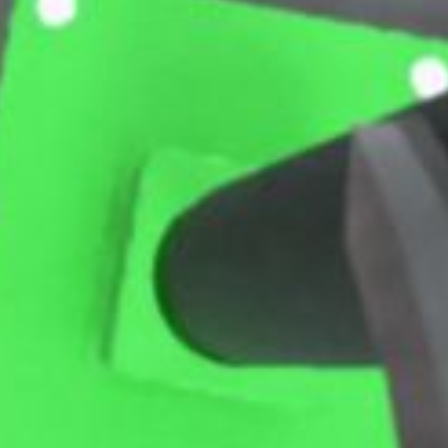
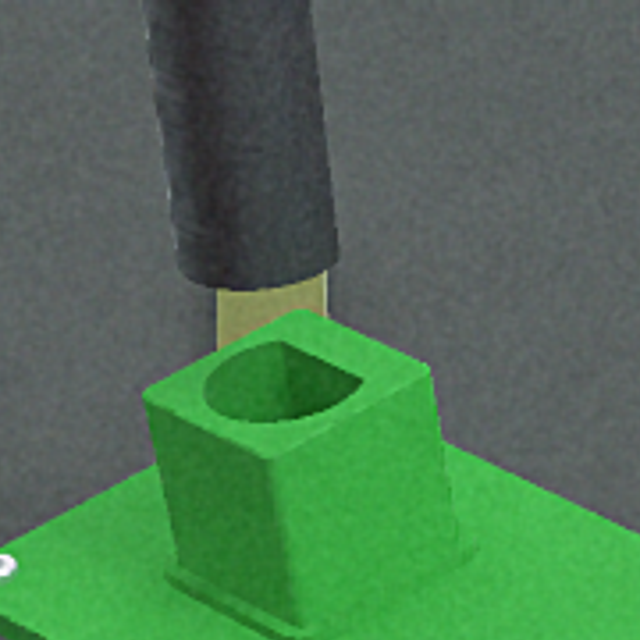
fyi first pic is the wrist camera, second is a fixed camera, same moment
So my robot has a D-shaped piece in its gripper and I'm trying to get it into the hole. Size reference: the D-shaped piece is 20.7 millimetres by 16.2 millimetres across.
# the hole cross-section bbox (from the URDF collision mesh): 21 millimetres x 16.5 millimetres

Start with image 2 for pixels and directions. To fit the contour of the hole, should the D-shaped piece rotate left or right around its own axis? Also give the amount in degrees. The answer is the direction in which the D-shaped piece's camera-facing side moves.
1° right
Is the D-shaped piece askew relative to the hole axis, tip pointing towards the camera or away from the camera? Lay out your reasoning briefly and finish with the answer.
Tip at (260, 255)
30 mm back along its center line: (231, 25)
If it were straight, that would be at (216, 33)
The difference has a component of 6.8 px away from the camera
At about 3.6 px/mm, that's 6.8 / 3.6 = 1.9 mm
Its tail end leans asin(1.9 / 30) = 4° that way, so its tip points towards the camera
Answer: towards
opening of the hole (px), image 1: (239, 277)
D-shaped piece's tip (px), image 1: (259, 271)
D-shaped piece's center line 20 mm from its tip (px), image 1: (305, 262)
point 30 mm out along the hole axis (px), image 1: (276, 265)
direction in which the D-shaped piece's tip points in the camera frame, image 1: [-0.10, 0.23, 0.97]
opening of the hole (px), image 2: (285, 379)
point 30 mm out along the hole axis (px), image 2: (242, 165)
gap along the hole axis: 17.6 mm
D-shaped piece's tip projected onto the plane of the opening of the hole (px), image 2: (285, 379)
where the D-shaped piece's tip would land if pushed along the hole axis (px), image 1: (239, 278)
